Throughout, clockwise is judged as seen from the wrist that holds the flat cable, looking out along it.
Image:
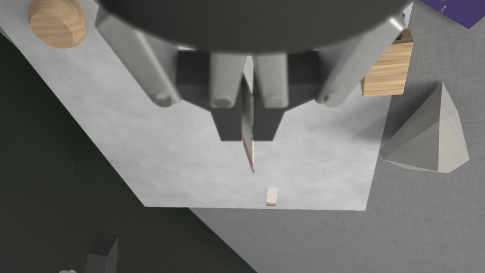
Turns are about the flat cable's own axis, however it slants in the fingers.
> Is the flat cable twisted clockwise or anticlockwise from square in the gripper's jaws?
Anticlockwise
